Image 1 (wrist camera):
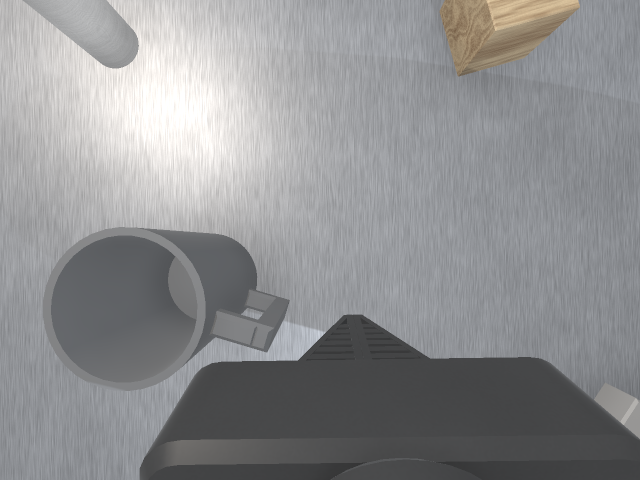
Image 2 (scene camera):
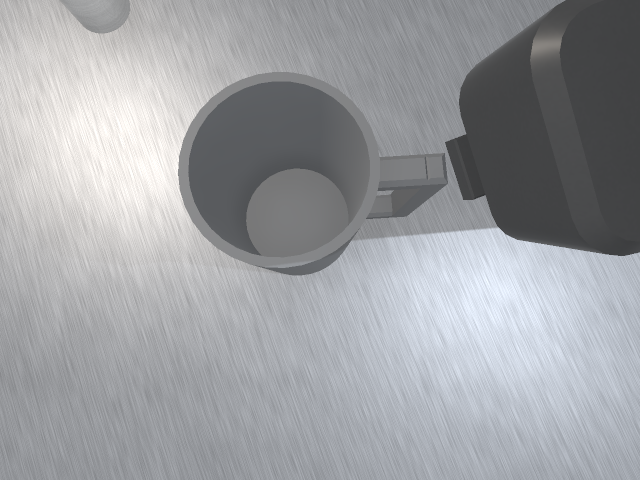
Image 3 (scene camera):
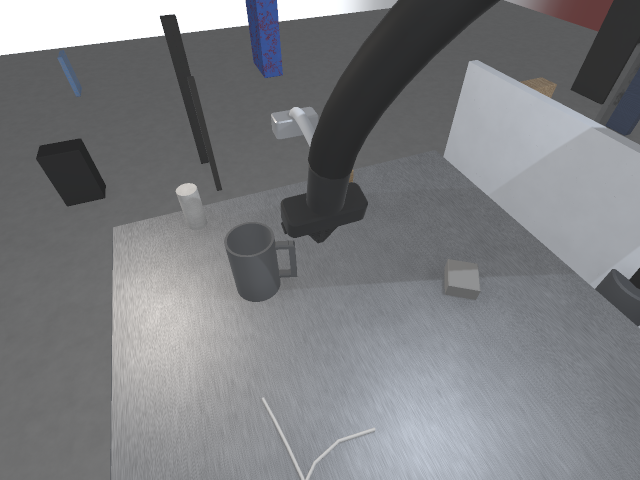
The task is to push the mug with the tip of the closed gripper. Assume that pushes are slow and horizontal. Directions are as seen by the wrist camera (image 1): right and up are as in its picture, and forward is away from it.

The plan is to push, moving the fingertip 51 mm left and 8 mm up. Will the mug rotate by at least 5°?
No.

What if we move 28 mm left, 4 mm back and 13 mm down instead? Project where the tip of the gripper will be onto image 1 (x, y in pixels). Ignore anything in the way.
(296, 351)

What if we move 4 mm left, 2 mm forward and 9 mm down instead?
(345, 339)
